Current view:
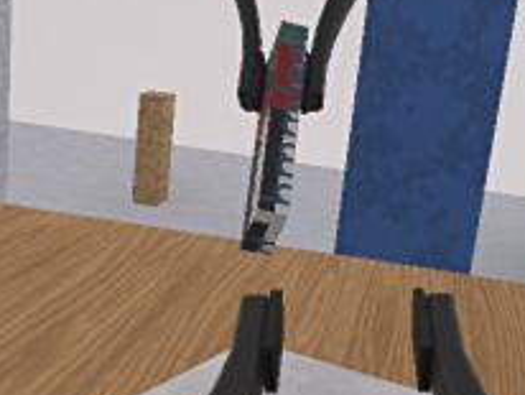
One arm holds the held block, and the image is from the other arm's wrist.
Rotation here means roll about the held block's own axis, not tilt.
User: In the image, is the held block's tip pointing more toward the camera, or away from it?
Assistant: toward
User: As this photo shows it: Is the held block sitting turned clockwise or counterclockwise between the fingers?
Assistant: clockwise
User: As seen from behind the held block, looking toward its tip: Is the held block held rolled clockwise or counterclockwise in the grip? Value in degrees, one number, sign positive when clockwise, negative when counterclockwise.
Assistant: -21
